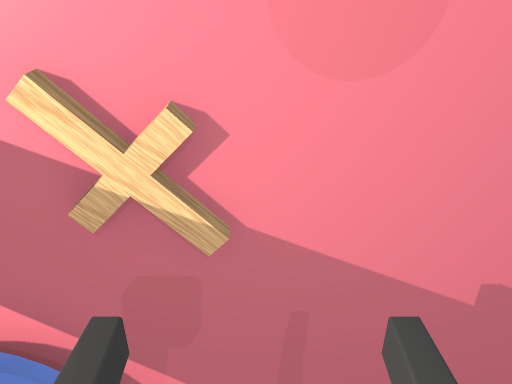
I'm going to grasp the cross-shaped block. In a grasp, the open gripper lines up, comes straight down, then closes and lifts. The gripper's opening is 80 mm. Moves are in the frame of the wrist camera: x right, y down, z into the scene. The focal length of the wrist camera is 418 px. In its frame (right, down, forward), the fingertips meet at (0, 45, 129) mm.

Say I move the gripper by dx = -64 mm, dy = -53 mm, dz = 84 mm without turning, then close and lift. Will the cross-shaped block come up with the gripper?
Yes.

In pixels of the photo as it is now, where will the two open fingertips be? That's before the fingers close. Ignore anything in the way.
(50, 174) and (207, 174)

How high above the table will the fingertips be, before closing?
7 mm
